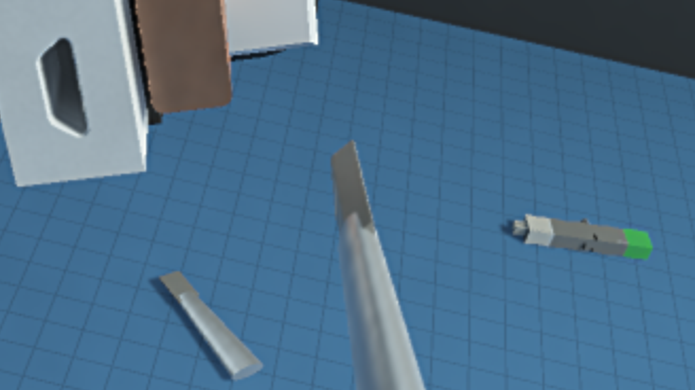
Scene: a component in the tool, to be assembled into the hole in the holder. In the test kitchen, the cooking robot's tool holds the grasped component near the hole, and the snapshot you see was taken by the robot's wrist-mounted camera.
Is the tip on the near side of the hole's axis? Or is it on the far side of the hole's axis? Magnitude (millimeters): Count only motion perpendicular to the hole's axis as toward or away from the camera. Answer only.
6.6 mm to the far side
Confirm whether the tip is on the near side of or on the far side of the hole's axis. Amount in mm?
6.6 mm to the far side
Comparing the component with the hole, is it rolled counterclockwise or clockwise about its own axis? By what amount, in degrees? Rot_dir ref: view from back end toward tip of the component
0 deg
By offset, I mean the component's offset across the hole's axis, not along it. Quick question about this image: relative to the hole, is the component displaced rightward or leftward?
It's displaced rightward.
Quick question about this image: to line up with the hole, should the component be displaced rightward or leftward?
It should be displaced leftward.
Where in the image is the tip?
(344, 182)
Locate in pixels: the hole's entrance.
(61, 89)
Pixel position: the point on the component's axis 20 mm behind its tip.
(369, 301)
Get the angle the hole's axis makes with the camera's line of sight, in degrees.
26
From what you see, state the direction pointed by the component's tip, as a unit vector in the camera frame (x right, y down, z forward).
[0.01, -0.55, 0.84]
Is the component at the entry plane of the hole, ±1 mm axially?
No
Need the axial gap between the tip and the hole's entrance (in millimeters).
9.2
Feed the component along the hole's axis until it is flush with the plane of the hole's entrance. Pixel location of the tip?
(334, 139)
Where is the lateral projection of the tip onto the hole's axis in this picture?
(54, 131)
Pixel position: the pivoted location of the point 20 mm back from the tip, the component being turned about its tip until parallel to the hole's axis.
(370, 301)
